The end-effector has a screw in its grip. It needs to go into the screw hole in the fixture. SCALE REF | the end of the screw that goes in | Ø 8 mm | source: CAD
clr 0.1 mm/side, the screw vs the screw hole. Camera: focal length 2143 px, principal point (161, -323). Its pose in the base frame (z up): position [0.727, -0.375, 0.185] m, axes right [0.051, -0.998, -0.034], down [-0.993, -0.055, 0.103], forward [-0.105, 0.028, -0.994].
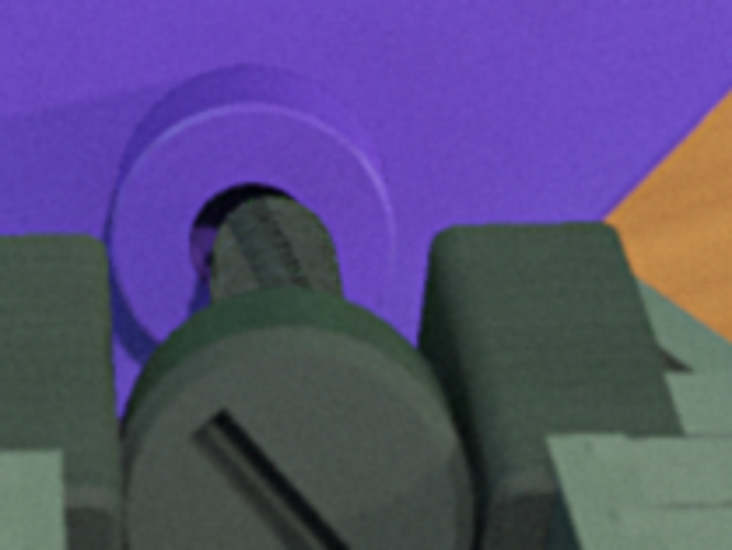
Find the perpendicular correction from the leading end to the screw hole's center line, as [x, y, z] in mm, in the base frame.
[-0.5, 1.3, 0.0]

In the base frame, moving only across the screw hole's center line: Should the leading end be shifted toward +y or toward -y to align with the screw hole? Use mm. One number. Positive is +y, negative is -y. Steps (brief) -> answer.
Move to the right ≈ -1.3 mm, along [0.09, -1.00, 0.00]
Move further from the camera ≈ 0.4 mm, along [-1.00, -0.09, 0.00]
y: -1.3 × -1.0 + 0.4 × -0.09 = 1.3 mm
So: +1.3

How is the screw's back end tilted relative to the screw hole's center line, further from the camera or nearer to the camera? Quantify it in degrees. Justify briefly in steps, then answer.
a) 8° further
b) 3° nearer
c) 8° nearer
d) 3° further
If it were straight, the screw would be seen about 21° from end-on
It's seen about 13° from end-on
Its back end leans 21 - 13 = 8° nearer to the camera, so its leading end points further from the camera
So: c

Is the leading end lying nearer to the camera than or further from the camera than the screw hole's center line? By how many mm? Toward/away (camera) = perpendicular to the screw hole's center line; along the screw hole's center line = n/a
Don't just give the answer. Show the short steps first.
Leading end at (274, 258), screw hole at (252, 244)
Gap along the axis ≈ 3.3 mm
Pushed straight in, it lands at (273, 238)
Its miss has a component of 5.4 px nearer to the camera
Scale that way ≈ 15.14 px/mm
Offset = 5.4 / 15.14 = 0.4 mm
So: nearer, 0.4 mm

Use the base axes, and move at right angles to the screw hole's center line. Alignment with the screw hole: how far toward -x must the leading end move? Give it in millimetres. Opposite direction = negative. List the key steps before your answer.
Move to the right ≈ -1.3 mm, along [0.09, -1.00, 0.00]
Move further from the camera ≈ 0.4 mm, along [-1.00, -0.09, 0.00]
x: -1.3 × 0.09 + 0.4 × -1.0 = -0.5 mm
So: +0.5

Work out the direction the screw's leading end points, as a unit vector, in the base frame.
[-0.14, -0.01, -0.99]

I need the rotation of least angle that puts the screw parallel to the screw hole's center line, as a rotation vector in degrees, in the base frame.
[1, -8, 0]

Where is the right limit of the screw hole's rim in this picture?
(317, 243)

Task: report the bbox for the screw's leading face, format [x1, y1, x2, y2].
[213, 196, 335, 320]

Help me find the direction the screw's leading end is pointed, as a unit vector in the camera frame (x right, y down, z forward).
[0.04, 0.04, 1.00]

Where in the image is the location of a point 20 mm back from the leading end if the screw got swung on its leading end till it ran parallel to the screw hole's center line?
(281, 398)
